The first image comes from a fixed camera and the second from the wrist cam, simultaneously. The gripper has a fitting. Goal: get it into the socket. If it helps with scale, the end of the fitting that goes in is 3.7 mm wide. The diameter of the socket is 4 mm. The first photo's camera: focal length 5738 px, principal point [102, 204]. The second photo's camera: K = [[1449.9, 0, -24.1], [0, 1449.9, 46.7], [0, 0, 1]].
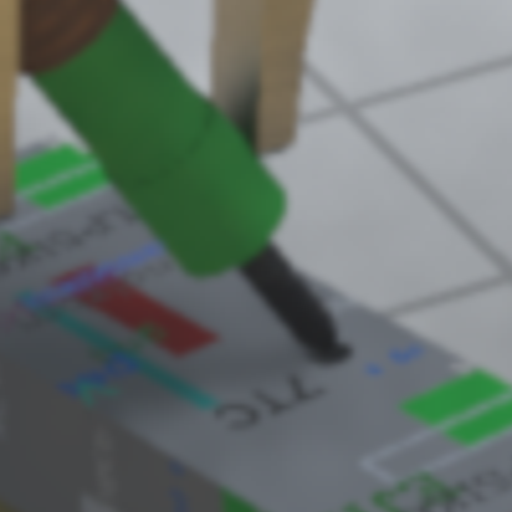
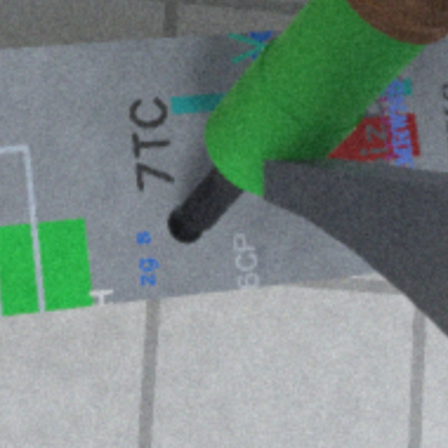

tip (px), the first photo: [329, 344]
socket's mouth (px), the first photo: [329, 353]
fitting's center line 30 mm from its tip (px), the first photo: [120, 92]
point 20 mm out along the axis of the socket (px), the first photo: [308, 132]
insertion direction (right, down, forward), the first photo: [0.10, 0.88, 0.46]
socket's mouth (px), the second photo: [186, 223]
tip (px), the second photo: [189, 223]
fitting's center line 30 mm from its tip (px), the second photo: [344, 47]
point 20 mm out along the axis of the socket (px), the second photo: [273, 220]
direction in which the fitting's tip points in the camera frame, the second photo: [-0.33, 0.58, 0.74]
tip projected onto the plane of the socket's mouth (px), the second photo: [186, 224]
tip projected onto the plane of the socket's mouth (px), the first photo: [329, 353]
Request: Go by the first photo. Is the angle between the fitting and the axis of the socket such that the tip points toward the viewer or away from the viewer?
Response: away
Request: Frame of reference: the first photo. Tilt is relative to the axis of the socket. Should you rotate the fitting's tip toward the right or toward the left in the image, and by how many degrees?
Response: Toward the left, 29°
